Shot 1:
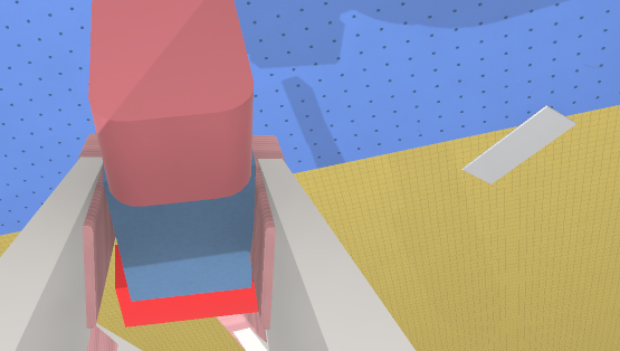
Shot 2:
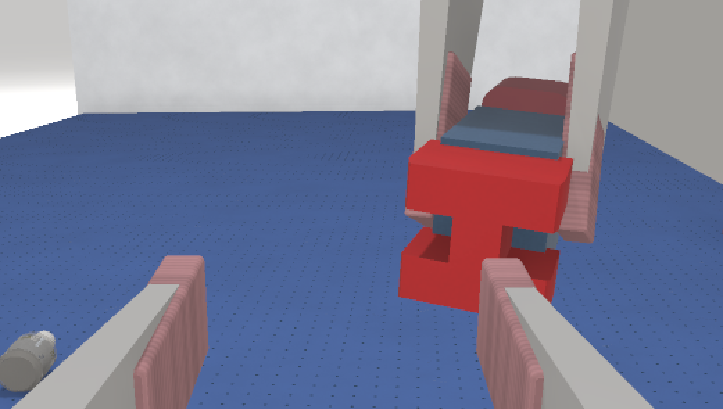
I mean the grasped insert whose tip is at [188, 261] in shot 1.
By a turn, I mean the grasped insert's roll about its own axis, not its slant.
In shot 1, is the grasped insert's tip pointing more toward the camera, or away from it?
away

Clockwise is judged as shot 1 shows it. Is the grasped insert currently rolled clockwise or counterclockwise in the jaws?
counterclockwise
